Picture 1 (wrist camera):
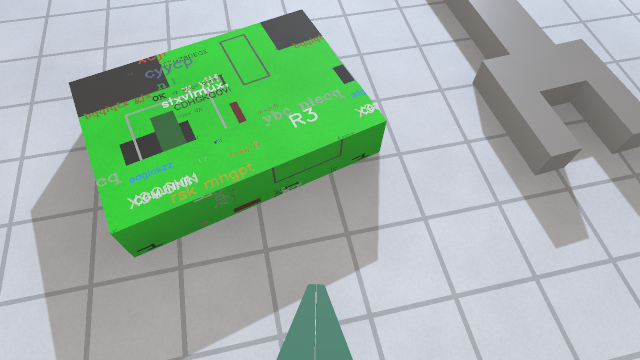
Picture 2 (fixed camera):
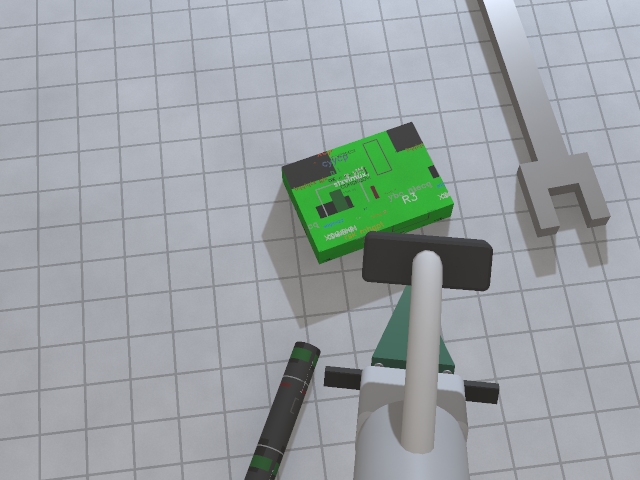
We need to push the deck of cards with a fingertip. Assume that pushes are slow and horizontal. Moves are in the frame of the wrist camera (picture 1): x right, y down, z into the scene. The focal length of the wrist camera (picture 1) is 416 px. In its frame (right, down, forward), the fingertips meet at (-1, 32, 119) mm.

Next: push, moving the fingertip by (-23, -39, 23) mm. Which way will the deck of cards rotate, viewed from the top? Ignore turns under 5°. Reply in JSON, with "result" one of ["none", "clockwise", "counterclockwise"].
{"result": "none"}

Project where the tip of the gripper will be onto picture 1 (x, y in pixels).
(248, 160)

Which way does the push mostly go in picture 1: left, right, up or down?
up

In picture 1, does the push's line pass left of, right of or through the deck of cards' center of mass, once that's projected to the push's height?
Through it
